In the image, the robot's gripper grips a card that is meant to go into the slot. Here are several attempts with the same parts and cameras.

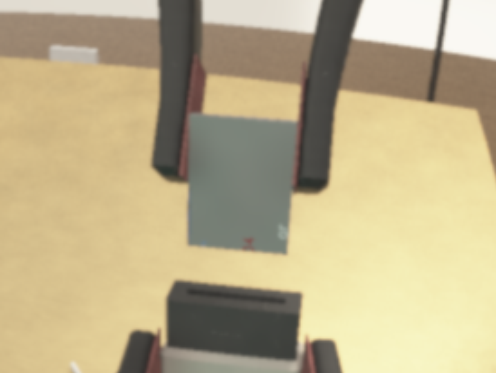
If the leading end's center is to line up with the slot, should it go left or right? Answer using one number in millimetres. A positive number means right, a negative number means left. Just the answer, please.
0.0
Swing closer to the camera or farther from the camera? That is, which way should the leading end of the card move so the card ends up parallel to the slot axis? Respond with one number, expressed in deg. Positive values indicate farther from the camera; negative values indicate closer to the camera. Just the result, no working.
0
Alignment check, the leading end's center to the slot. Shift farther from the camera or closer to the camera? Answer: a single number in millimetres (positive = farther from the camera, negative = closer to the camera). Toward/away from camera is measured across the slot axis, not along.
0.0
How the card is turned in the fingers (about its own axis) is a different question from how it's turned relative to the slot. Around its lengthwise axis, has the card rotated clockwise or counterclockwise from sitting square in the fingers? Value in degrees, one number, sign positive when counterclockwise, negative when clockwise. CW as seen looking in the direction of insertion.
0
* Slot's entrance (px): (235, 296)
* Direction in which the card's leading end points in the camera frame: [-0.06, 0.94, 0.33]

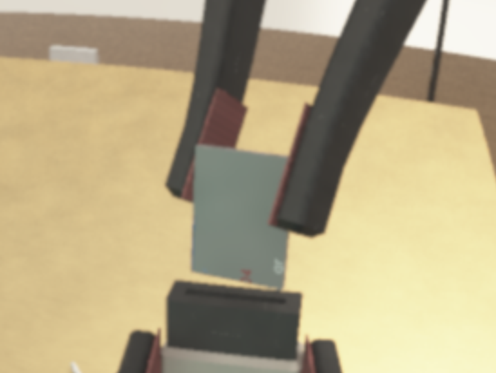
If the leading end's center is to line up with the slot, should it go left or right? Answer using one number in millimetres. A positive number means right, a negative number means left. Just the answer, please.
-0.2
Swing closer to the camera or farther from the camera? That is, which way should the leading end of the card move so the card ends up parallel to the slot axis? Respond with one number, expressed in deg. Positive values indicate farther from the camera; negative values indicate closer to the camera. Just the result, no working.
5
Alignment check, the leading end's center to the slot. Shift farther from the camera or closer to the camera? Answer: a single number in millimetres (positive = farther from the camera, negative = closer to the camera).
-0.4
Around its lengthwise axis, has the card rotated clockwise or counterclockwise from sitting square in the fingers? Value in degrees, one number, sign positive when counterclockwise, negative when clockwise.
14
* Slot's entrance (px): (235, 296)
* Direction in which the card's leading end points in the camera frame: [-0.07, 0.97, 0.24]

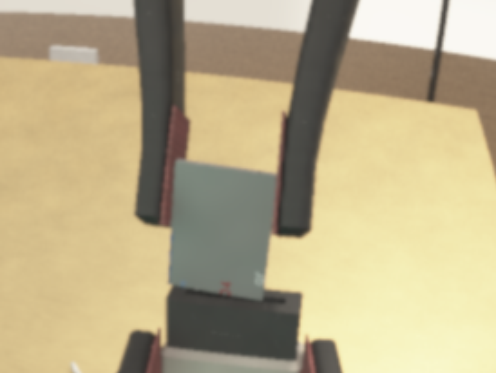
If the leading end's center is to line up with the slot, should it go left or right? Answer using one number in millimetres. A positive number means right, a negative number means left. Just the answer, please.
5.0
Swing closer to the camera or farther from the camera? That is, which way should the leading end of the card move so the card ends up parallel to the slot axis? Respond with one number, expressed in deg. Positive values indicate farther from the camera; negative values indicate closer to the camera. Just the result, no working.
1
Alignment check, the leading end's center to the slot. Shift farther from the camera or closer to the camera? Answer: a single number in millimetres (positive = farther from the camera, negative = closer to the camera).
-0.9
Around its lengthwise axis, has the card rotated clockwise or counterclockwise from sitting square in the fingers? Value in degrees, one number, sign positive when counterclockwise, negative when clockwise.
0
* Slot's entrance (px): (235, 296)
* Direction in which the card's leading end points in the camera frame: [-0.11, 0.94, 0.31]

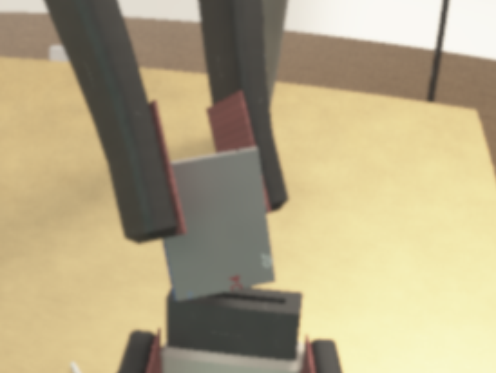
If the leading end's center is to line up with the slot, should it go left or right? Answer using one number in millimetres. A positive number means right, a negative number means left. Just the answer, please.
2.6
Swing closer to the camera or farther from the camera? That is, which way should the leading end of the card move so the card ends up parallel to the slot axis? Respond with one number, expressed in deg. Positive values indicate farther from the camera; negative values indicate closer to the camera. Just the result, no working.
3
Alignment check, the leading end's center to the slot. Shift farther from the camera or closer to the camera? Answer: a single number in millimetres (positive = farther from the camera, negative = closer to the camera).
7.4
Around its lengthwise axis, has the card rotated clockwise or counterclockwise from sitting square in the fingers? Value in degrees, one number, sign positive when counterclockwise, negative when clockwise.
-28
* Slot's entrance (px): (235, 296)
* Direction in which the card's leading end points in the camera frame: [0.13, 0.95, 0.29]
